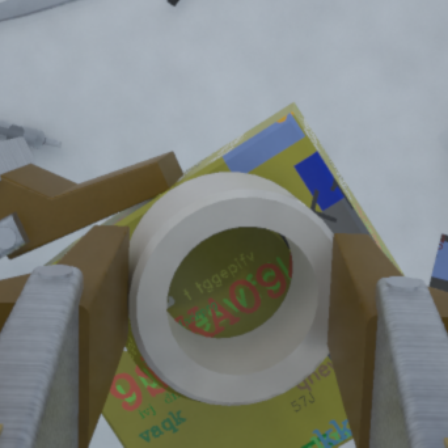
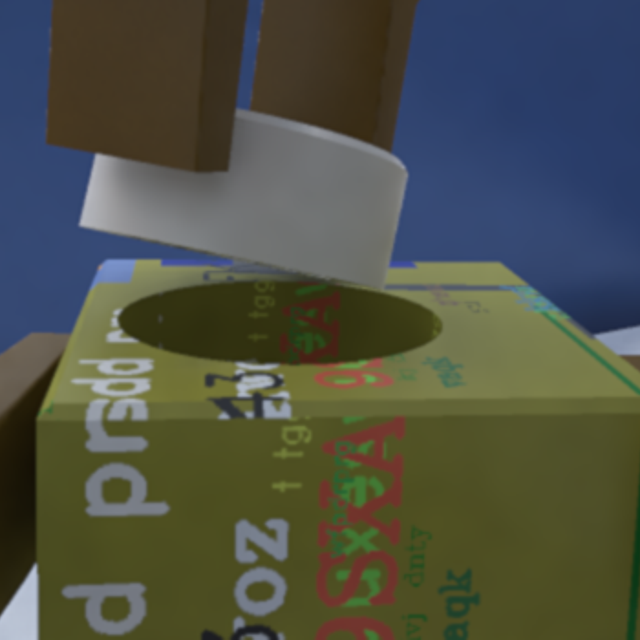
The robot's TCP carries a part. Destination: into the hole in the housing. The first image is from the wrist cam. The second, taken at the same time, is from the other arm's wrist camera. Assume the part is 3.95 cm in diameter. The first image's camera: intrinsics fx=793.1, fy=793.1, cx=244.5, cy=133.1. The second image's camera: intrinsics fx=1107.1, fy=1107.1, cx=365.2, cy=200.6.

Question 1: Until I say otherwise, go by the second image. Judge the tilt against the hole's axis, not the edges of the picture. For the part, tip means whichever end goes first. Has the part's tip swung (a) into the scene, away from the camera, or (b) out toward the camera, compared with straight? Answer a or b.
b
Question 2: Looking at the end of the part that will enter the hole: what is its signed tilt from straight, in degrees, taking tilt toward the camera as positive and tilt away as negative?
12.7°
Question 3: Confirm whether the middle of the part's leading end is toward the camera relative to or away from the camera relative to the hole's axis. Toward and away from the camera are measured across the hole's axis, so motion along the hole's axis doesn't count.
away
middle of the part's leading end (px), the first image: (225, 272)
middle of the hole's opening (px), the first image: (212, 308)
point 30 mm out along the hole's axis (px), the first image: (191, 364)
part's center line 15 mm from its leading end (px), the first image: (242, 298)
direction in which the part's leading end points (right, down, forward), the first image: [-0.21, -0.14, 0.97]
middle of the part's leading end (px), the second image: (233, 258)
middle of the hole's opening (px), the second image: (281, 317)
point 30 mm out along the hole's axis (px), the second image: (288, 72)
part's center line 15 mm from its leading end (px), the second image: (258, 145)
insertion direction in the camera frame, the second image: [-0.04, 0.99, 0.15]
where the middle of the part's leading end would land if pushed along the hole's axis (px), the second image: (232, 301)
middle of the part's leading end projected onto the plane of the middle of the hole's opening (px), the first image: (228, 264)
